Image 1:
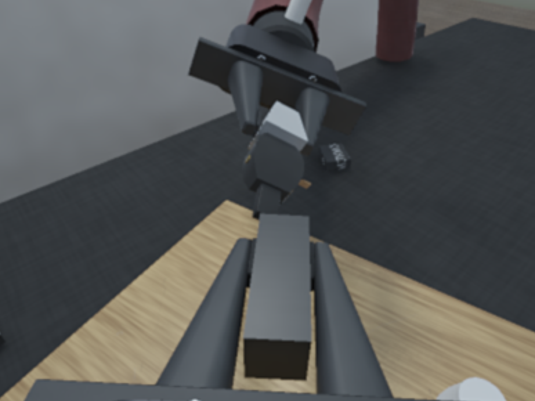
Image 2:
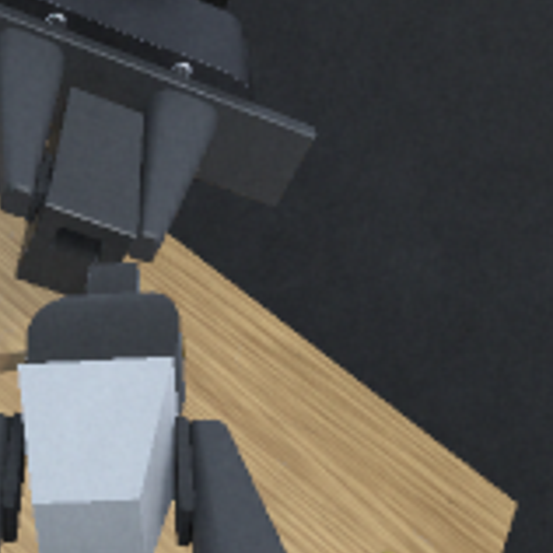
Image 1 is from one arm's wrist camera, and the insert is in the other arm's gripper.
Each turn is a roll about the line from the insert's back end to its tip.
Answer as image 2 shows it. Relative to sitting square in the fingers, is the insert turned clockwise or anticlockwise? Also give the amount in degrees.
Anticlockwise, 7°

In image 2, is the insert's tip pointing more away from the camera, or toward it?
Away
